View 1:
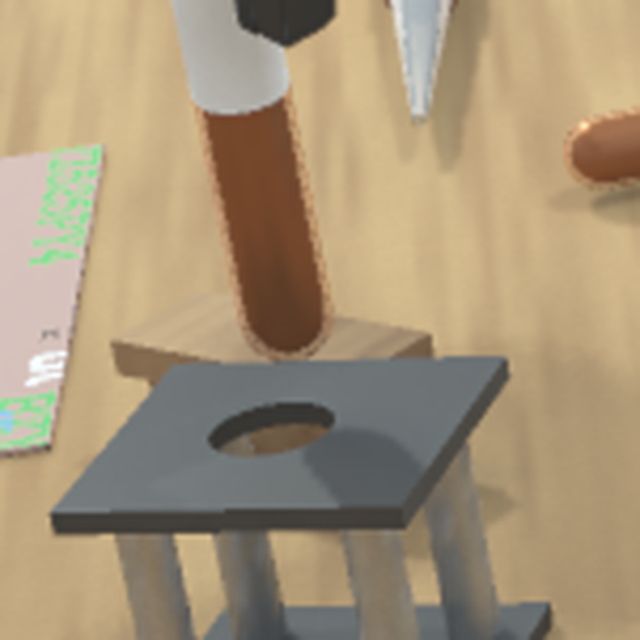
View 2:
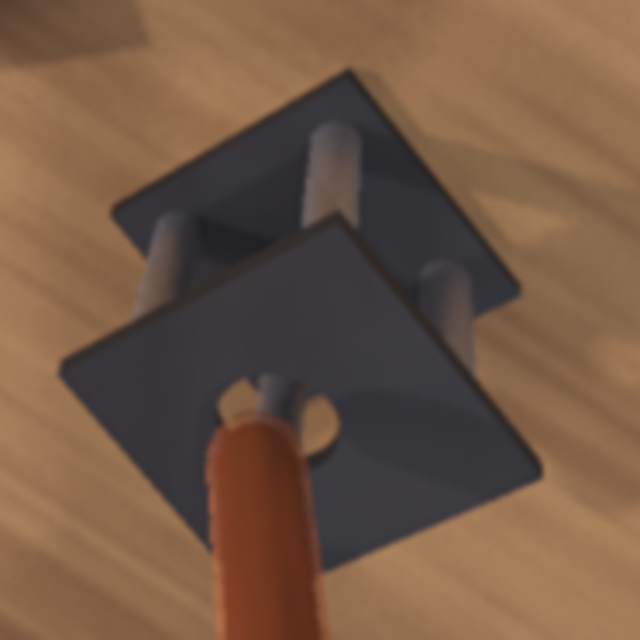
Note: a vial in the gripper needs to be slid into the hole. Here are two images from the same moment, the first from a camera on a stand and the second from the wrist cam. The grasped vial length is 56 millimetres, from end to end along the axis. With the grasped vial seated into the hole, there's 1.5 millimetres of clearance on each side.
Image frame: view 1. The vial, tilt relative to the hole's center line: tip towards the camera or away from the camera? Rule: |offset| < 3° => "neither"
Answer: away
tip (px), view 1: (293, 353)
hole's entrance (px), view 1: (271, 429)
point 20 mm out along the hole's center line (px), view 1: (229, 217)
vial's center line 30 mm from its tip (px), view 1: (235, 61)
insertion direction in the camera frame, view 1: [0.11, 0.90, 0.42]
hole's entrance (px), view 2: (277, 425)
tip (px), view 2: (253, 424)
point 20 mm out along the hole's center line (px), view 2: (255, 616)
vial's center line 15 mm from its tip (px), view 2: (268, 586)
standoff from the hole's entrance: 5.1 mm
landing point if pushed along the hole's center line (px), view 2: (259, 382)
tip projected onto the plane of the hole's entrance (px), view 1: (304, 406)
